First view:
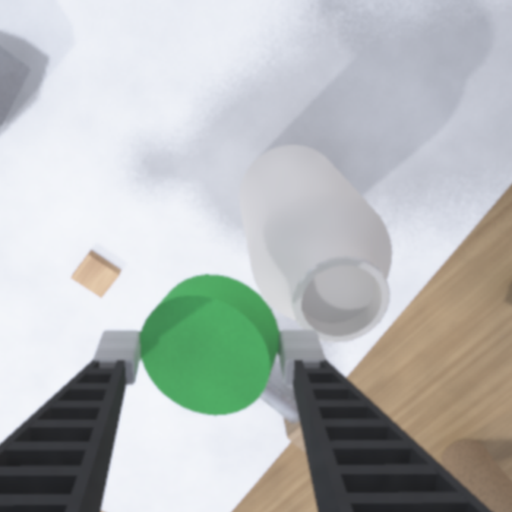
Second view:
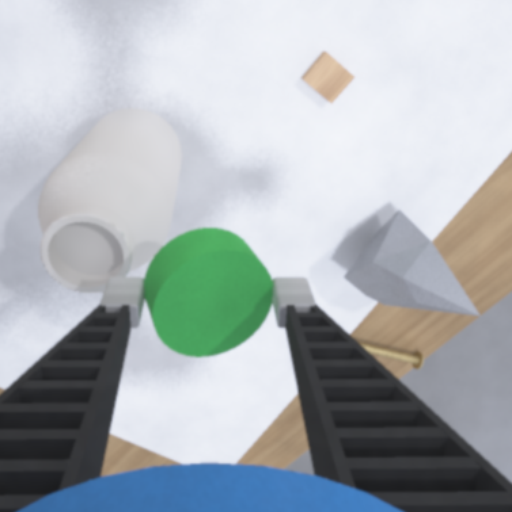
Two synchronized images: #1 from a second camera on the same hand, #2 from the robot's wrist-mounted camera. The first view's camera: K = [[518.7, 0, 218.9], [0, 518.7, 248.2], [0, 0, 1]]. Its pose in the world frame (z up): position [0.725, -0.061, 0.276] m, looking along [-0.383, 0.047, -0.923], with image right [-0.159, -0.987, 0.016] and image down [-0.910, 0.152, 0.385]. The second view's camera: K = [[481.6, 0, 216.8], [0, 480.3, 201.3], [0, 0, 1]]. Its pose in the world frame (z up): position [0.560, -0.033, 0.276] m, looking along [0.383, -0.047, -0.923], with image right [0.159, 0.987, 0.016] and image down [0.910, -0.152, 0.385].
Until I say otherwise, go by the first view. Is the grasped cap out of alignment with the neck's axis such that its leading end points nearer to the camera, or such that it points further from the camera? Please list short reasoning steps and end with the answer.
Leading end at (217, 331)
10 mm back along its center line: (207, 348)
If it were straight, that would be at (218, 350)
The difference has a component of 3.2 px nearer to the camera
At about 3.0 px/mm, that's 3.2 / 3.0 = 1.1 mm
Its back end leans asin(1.1 / 10) = 6° that way, so its leading end points further from the camera
=> further

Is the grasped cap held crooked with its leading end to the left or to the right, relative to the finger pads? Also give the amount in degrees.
17 deg right
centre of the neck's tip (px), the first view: (341, 301)
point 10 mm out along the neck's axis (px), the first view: (348, 317)
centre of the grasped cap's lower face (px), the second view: (201, 279)
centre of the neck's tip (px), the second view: (85, 255)
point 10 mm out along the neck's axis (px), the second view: (78, 270)
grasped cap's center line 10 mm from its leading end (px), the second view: (210, 296)
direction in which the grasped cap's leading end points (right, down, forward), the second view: [-0.31, -0.39, 0.86]
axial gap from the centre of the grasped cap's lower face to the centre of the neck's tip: 17.3 mm
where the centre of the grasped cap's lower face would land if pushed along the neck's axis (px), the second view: (202, 253)
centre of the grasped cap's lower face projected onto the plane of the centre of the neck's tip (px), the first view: (217, 304)

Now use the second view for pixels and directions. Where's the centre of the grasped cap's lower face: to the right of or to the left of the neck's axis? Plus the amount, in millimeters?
40.0 mm right

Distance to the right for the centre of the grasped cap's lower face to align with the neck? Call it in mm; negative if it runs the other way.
-40.0
